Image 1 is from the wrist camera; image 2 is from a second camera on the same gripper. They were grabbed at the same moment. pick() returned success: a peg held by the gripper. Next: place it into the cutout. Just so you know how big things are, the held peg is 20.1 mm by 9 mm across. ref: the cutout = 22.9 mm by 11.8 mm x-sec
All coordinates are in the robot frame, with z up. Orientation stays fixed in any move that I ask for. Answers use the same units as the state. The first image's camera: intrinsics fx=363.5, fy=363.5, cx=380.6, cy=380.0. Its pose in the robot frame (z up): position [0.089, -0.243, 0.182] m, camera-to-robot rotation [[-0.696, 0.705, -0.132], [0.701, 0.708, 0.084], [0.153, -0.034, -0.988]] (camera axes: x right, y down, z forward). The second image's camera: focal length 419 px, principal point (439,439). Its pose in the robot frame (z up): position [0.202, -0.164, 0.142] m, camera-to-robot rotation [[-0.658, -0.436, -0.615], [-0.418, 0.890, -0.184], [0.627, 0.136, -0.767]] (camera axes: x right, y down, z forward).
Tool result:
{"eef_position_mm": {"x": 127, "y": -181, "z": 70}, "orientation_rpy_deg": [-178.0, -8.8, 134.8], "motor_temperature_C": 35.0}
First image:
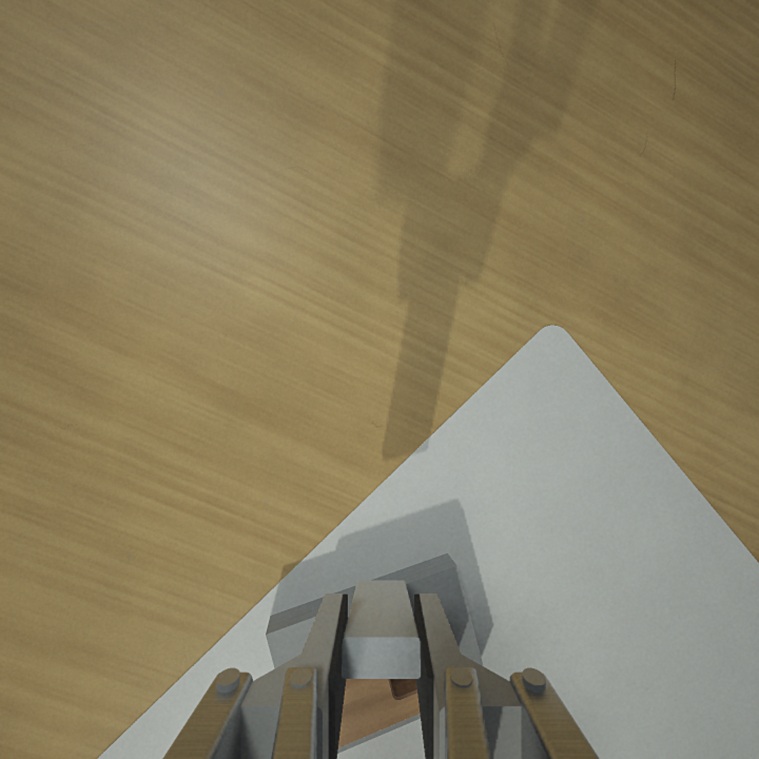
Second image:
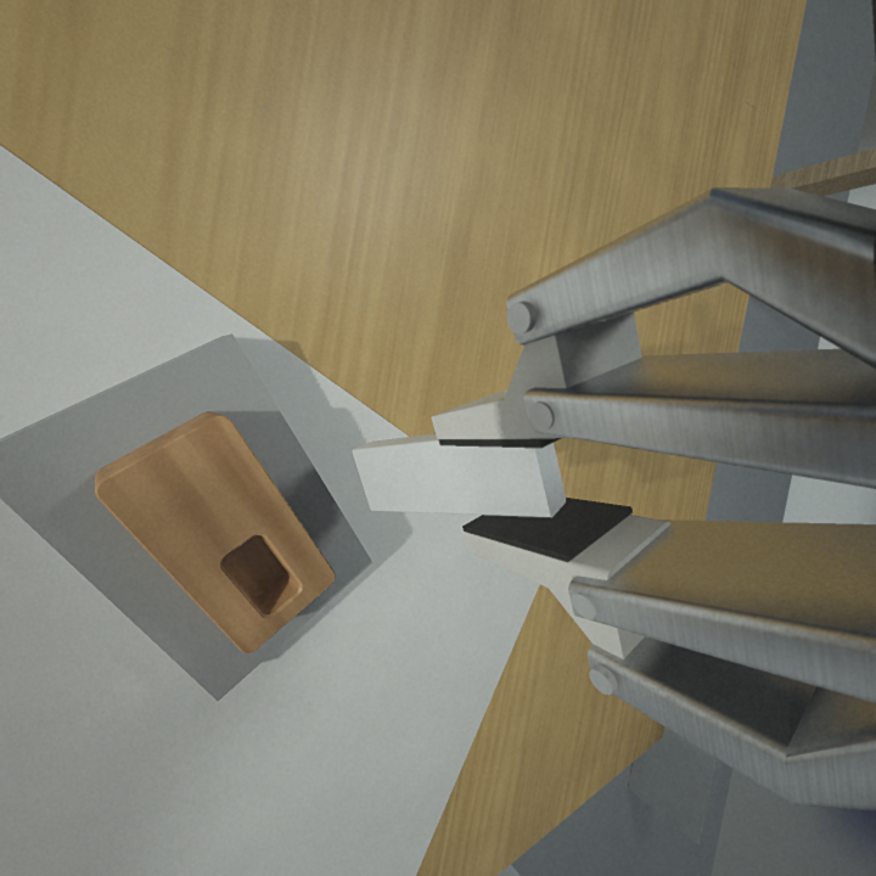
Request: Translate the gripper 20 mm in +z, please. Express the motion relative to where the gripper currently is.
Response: {"x": 0, "y": 0, "z": 20}
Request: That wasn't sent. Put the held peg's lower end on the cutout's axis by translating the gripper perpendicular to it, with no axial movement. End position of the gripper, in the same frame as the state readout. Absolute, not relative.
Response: {"x": 142, "y": -143, "z": 70}
